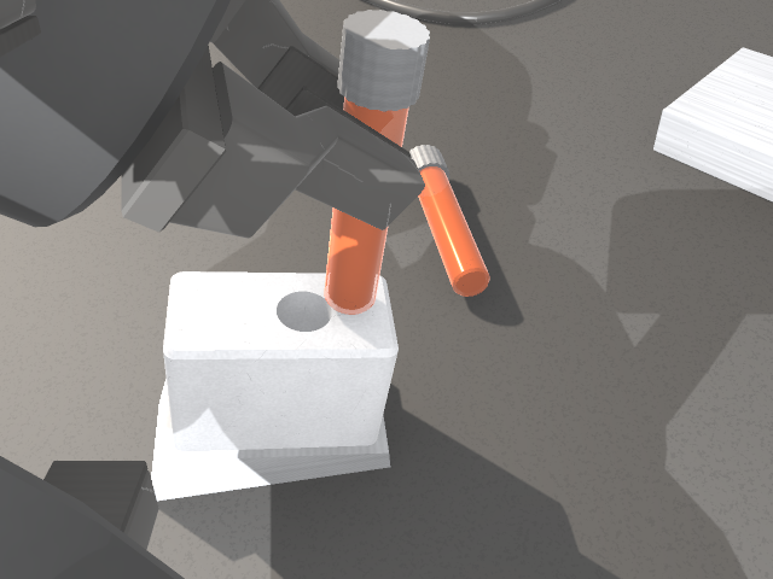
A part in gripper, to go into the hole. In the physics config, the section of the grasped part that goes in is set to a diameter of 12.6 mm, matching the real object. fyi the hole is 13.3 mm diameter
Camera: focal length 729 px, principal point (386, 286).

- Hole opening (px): (304, 311)
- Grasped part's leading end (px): (349, 297)
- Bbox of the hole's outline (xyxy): [276, 291, 331, 331]
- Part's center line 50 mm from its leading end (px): (374, 118)
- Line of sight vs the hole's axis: 43°
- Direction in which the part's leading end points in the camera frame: [-0.13, 0.71, 0.69]
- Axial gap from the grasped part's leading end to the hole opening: 2 mm
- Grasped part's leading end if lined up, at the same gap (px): (304, 305)
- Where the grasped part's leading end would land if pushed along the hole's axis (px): (348, 303)
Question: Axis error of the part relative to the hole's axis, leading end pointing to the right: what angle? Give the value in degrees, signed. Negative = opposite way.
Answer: 1
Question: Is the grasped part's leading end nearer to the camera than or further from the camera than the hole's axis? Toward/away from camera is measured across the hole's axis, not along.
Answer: Further
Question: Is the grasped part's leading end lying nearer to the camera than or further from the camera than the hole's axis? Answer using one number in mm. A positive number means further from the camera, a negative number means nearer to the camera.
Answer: 4
